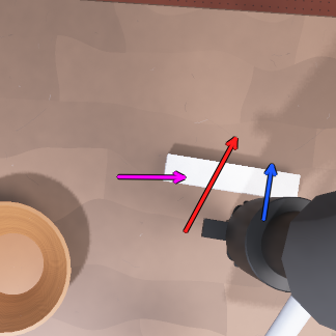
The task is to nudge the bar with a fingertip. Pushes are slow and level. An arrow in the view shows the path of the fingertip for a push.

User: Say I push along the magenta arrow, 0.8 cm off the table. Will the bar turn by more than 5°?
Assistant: No
